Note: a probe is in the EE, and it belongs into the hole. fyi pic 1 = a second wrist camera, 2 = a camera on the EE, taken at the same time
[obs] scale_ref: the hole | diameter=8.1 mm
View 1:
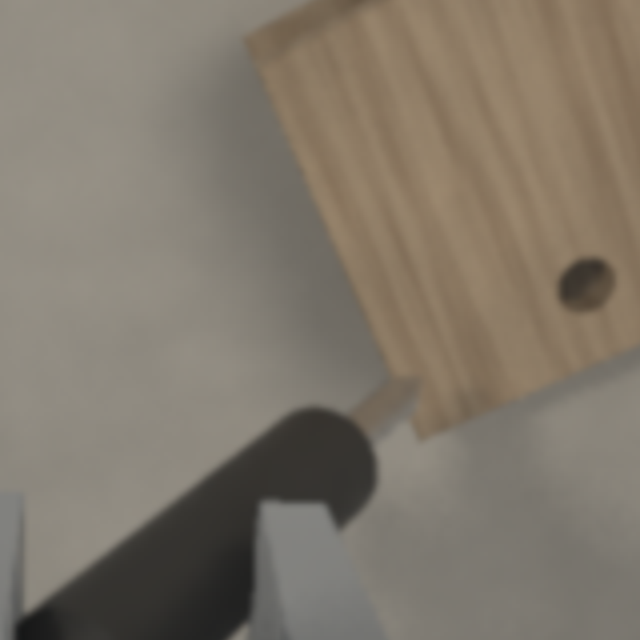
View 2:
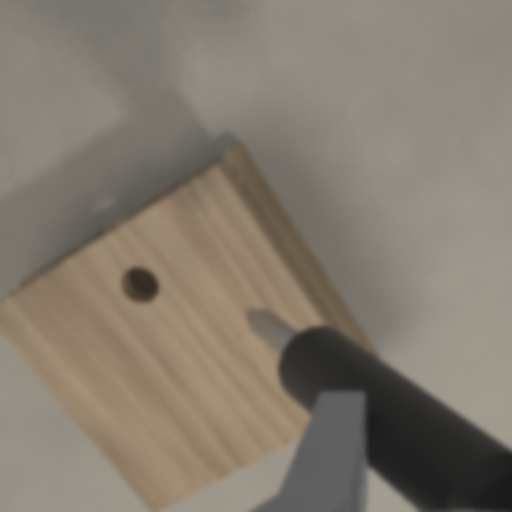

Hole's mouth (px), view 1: [586, 285]
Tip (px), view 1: [420, 378]
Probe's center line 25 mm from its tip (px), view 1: [341, 447]
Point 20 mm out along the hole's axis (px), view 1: [632, 335]
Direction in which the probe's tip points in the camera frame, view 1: [0.52, -0.43, 0.74]
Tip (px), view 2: [246, 310]
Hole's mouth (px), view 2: [139, 285]
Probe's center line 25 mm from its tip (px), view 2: [302, 354]
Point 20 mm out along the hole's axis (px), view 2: [111, 318]
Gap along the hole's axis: 27.1 mm
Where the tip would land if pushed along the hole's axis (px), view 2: [269, 266]
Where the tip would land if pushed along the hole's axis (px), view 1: [384, 305]
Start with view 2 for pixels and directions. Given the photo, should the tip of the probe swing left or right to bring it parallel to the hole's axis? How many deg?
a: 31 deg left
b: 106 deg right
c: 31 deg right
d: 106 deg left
c
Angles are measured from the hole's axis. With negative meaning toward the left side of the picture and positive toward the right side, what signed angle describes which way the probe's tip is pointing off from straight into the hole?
-31°
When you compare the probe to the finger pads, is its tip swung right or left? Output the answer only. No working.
Left
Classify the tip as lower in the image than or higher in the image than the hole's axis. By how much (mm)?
4.1 mm higher
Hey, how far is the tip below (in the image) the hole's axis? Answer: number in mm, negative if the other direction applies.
-4.1
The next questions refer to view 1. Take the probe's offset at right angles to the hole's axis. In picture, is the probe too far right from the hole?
No
